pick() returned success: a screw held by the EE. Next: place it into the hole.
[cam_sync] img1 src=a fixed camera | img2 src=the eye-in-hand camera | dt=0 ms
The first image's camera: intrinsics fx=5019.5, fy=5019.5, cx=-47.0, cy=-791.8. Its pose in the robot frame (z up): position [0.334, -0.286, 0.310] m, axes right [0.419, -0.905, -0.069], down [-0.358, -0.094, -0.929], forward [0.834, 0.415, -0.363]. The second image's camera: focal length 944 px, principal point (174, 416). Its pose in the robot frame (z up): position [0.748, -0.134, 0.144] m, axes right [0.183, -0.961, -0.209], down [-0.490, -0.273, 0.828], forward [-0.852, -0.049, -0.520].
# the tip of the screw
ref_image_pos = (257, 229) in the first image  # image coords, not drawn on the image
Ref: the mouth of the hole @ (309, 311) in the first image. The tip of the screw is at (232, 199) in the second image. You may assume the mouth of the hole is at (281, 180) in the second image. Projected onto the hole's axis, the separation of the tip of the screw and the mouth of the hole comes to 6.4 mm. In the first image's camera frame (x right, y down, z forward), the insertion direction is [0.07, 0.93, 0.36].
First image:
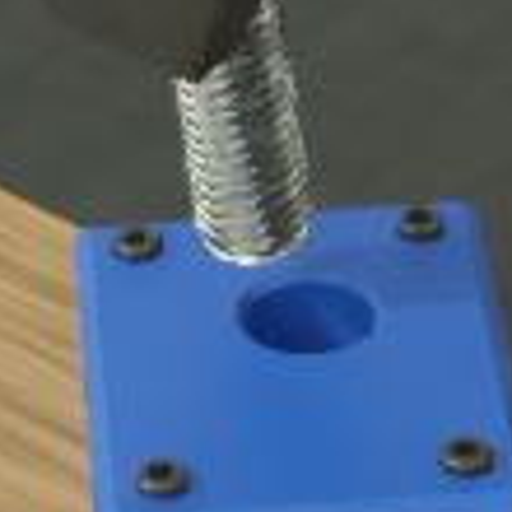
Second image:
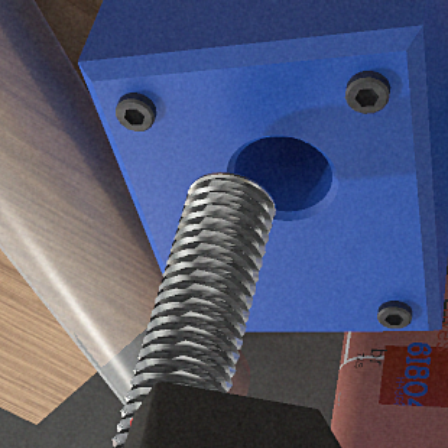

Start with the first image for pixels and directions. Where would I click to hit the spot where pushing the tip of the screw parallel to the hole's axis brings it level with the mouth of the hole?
(260, 292)

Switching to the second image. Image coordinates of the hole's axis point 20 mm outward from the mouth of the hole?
(252, 316)

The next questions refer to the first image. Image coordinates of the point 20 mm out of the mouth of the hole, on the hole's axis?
(298, 109)

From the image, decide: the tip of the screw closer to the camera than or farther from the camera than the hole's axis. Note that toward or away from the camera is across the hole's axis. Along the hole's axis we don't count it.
Farther

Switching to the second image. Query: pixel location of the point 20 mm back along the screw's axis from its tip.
(187, 360)

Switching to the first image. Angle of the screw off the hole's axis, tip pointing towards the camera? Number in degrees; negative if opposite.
-8.1

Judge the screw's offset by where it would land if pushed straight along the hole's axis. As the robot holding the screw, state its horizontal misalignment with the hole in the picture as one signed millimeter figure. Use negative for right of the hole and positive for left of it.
+4 mm

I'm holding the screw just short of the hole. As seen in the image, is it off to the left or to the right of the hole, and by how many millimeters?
To the left, 4 mm

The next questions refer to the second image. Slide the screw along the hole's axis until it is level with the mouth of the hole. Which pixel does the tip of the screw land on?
(242, 159)

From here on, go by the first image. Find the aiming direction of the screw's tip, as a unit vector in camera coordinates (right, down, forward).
[0.15, 0.86, 0.49]

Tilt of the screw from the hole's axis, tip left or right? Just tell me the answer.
Right

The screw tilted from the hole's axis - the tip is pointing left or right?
Right
